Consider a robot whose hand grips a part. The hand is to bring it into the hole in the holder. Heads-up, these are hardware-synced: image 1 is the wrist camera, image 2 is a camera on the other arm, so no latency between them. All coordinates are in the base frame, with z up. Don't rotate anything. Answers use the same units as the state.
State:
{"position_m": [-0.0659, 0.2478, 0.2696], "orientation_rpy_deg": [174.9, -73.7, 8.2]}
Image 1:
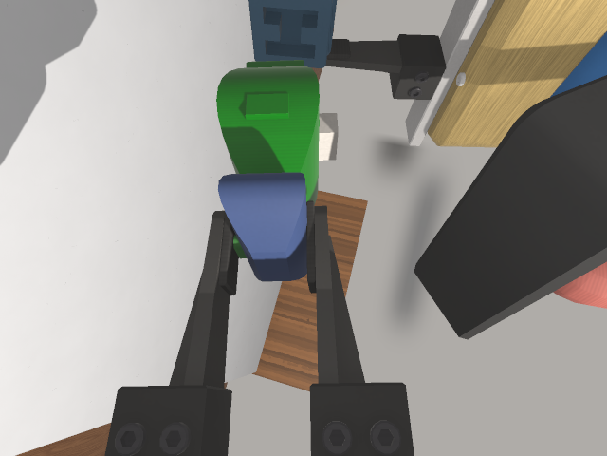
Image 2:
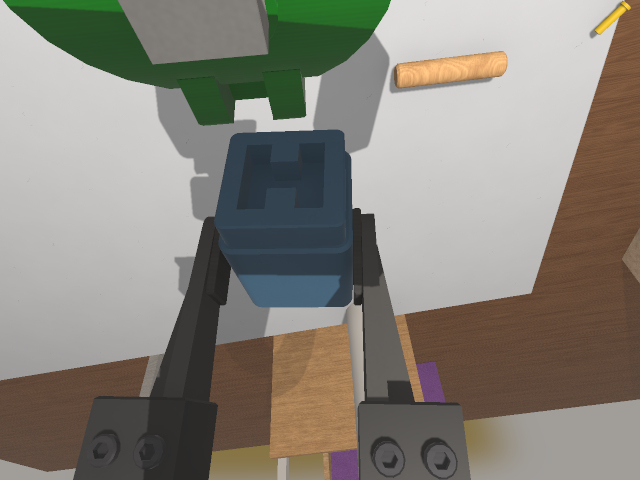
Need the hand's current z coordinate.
0.2696
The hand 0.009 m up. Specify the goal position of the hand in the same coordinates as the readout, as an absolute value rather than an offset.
[-0.0659, 0.2478, 0.2786]
